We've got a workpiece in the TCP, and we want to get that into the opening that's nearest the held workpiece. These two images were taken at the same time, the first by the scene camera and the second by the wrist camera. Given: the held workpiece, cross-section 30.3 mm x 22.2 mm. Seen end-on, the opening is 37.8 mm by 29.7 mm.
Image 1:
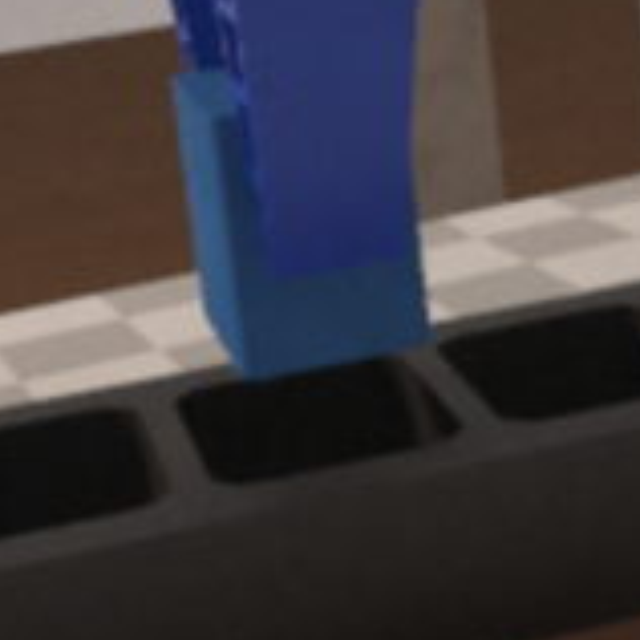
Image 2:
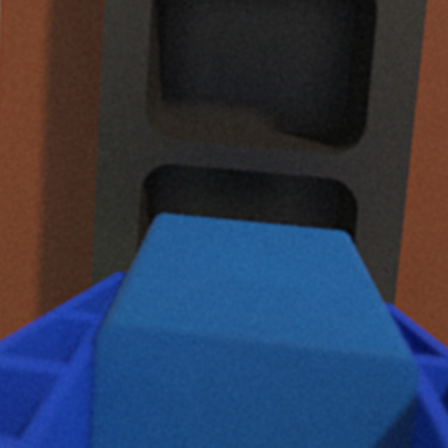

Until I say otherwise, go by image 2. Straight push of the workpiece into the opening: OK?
Yes. It's lined up and straight, so slide it straight in.
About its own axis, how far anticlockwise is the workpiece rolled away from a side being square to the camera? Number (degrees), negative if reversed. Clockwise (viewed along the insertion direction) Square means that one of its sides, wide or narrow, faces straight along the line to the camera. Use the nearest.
-5
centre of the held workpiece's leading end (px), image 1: (314, 327)
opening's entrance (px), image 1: (313, 413)
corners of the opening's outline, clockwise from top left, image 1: (167, 393), (395, 347), (474, 436), (216, 493)
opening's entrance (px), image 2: (243, 253)
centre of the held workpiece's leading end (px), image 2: (245, 291)
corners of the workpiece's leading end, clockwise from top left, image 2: (153, 212), (352, 231), (338, 370), (145, 346)
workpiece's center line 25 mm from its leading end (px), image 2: (246, 408)
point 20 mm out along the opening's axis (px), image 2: (242, 315)
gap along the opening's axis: 10.6 mm
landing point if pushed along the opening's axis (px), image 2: (245, 261)
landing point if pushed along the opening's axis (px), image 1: (324, 410)
